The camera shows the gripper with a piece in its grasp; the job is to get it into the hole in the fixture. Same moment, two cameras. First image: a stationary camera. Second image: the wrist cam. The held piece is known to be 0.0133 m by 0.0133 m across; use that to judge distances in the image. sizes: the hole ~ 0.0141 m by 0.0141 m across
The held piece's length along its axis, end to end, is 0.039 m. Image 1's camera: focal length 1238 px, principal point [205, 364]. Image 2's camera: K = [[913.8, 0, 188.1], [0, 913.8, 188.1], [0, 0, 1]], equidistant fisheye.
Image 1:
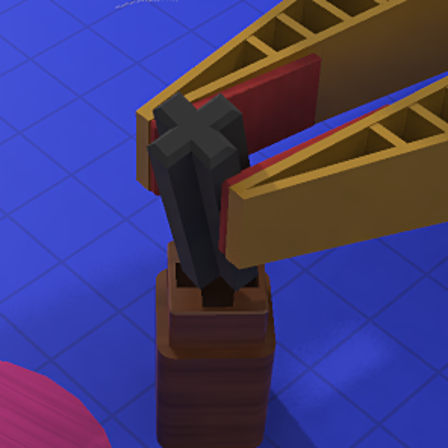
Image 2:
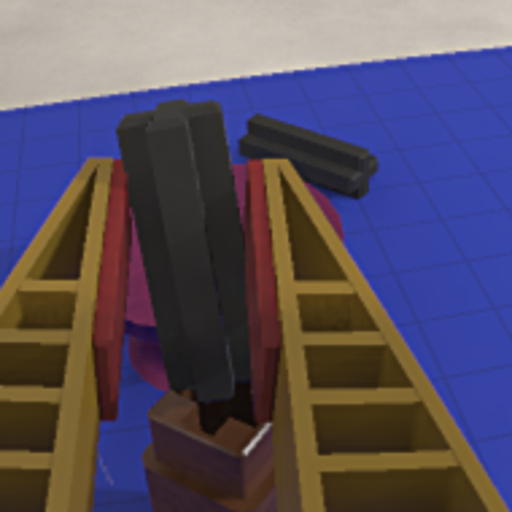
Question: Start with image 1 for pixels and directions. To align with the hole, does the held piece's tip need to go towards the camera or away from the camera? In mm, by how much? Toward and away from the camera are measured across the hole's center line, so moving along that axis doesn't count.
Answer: 0 mm
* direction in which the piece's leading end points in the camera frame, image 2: [0.17, 0.94, 0.28]
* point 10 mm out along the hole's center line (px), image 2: [219, 346]
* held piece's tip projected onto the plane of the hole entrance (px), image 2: [220, 401]
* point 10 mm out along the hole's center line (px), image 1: [219, 235]
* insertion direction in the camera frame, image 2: [0.09, 0.84, 0.53]
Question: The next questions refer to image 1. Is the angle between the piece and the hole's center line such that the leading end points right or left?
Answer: right
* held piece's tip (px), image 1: [223, 259]
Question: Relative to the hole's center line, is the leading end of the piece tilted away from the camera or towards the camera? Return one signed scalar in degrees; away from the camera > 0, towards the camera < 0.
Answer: 14
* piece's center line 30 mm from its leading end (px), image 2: [180, 176]
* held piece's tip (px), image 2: [218, 380]
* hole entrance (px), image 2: [224, 398]
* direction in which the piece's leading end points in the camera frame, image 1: [0.12, 0.40, 0.91]
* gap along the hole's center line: 4 mm
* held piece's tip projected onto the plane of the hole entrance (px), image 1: [221, 275]
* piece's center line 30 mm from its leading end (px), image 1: [201, 161]
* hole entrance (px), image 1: [217, 275]
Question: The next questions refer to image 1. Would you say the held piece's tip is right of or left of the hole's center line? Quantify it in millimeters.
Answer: right, 1 mm
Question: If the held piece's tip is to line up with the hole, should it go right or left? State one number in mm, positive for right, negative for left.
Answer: -1
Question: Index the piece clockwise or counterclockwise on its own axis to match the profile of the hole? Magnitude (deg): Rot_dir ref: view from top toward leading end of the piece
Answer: clockwise, 35°
